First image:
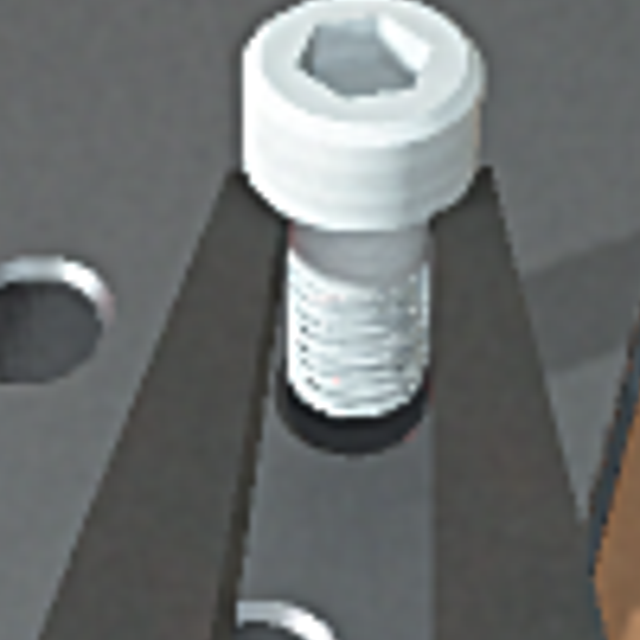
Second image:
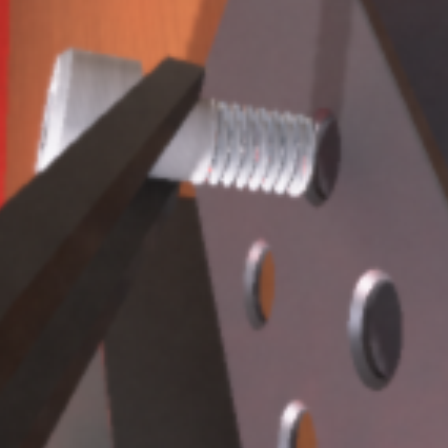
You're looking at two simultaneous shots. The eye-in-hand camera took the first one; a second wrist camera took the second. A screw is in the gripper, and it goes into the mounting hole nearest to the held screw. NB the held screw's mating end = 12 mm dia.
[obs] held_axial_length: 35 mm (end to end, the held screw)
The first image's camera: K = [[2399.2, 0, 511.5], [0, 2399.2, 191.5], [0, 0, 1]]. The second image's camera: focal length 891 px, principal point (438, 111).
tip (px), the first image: (356, 370)
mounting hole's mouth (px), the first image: (357, 388)
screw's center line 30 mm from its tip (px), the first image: (362, 105)
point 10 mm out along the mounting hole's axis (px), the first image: (355, 314)
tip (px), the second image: (303, 156)
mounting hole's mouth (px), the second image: (319, 157)
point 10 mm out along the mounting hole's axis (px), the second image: (254, 152)
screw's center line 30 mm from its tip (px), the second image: (88, 123)
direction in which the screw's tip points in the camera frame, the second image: [0.88, 0.17, 0.45]
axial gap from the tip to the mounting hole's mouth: 2.6 mm
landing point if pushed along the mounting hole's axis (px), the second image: (319, 157)
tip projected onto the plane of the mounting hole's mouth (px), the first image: (357, 388)

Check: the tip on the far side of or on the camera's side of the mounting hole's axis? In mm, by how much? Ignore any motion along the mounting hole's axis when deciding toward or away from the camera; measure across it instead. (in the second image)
0.0 mm

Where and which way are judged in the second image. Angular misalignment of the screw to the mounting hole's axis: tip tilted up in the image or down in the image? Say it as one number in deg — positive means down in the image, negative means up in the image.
+4

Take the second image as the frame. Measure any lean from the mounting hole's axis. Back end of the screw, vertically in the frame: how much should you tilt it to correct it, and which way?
4°, down

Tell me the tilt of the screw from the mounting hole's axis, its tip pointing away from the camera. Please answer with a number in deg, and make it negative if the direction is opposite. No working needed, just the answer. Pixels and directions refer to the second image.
-4

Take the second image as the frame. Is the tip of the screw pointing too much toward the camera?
Yes

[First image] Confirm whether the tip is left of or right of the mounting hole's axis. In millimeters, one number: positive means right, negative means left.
0.0

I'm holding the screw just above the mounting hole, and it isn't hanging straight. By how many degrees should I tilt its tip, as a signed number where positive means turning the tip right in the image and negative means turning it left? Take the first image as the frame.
2°

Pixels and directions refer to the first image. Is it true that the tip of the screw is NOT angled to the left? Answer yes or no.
no
